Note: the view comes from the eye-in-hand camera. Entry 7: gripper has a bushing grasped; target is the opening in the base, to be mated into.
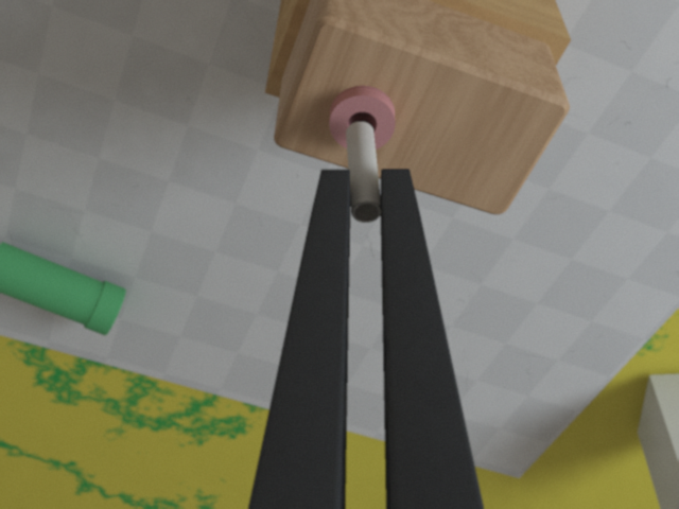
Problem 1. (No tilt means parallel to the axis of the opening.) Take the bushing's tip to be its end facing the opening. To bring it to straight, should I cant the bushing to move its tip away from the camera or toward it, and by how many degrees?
Tip away from the camera, 5.8°

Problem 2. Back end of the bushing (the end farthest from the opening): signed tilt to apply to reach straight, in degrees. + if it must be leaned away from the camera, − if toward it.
-5.8°

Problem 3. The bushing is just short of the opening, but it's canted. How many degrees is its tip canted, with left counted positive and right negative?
+3.3°
